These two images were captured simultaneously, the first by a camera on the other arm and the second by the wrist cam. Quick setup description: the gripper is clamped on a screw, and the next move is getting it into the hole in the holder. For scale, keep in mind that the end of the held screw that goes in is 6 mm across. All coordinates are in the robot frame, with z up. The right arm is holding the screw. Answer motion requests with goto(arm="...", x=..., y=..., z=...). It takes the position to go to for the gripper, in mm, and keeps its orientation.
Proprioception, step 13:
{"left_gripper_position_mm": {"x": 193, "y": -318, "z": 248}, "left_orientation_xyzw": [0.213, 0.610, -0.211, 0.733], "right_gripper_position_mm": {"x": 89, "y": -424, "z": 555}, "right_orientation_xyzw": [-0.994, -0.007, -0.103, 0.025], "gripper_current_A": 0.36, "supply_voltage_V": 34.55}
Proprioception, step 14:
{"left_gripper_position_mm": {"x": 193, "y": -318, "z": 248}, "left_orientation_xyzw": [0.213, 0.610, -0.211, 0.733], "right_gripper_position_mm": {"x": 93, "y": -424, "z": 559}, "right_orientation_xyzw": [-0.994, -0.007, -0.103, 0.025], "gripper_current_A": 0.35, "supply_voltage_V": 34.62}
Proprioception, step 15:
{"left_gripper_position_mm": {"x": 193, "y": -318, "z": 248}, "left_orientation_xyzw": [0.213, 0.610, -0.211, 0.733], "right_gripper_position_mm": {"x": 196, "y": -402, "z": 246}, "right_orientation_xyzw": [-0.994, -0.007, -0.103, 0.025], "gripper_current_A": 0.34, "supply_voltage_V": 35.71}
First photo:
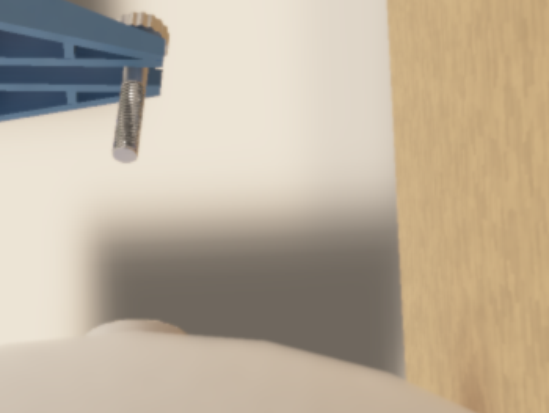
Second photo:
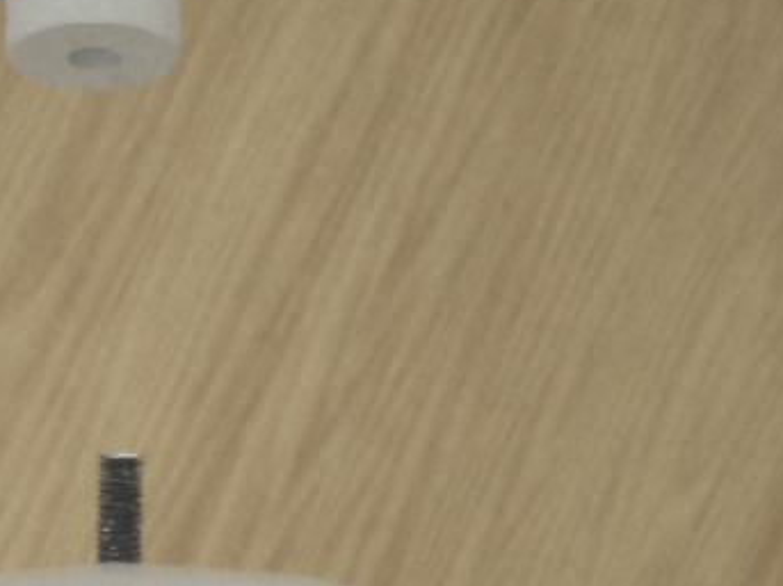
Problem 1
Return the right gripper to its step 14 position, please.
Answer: goto(arm="right", x=93, y=-424, z=559)
